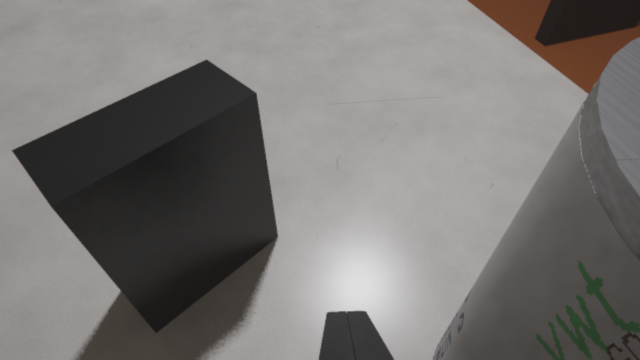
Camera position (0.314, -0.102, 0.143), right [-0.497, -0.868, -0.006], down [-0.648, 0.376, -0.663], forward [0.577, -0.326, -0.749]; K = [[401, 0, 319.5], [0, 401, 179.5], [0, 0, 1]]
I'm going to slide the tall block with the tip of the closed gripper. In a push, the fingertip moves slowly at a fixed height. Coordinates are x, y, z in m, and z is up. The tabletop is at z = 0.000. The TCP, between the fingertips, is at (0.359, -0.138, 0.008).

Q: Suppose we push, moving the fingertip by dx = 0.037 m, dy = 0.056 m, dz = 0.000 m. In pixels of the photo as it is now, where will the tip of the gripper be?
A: (156, 302)

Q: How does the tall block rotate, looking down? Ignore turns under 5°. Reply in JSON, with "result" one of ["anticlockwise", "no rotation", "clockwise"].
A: {"result": "clockwise"}

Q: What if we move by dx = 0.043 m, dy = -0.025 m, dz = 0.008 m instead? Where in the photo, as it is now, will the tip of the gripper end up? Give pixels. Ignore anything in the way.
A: (342, 191)
